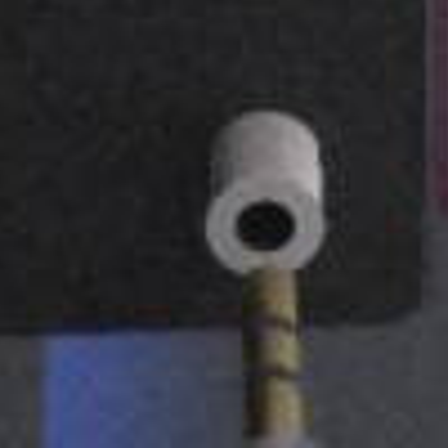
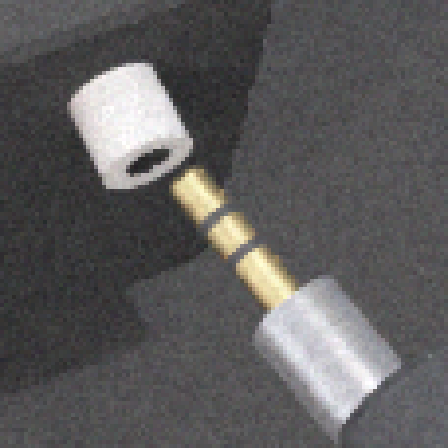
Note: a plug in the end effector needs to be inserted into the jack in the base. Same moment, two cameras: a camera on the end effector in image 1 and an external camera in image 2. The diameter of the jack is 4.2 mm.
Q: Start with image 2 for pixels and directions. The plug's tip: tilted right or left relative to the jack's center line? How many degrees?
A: Left, 12°
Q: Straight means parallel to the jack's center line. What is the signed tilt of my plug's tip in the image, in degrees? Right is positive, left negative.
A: -12°
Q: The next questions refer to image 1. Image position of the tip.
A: (267, 276)
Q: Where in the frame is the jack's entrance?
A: (265, 226)
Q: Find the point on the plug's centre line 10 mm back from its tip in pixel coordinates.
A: (272, 417)
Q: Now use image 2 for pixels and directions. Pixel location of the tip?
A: (183, 177)
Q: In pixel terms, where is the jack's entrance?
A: (147, 161)
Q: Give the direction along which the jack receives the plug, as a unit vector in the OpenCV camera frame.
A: [-0.38, -0.76, 0.52]
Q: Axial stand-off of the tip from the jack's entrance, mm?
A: 2.4 mm
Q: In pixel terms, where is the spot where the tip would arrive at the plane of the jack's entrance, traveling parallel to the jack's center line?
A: (170, 153)
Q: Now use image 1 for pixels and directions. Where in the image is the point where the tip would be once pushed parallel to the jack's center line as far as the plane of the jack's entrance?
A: (266, 251)
